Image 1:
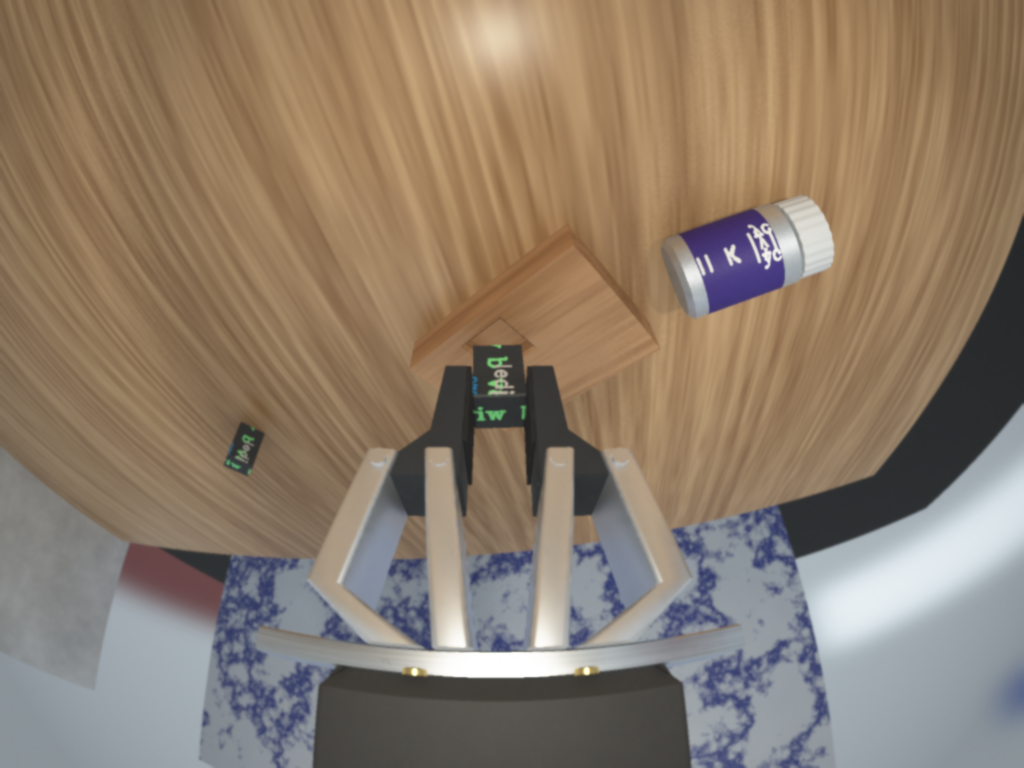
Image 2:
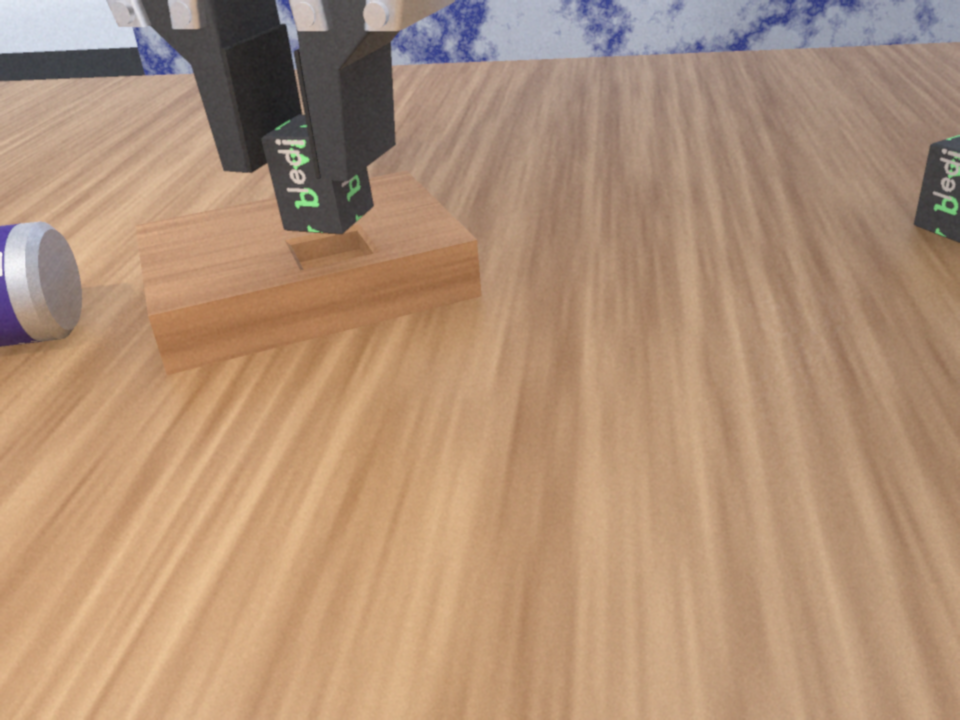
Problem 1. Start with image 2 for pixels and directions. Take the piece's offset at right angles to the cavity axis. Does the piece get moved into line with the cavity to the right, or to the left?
left

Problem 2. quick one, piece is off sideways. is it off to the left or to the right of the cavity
to the right

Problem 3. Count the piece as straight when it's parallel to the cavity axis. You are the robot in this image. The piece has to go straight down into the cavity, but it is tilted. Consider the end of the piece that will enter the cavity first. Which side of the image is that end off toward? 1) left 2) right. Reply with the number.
2
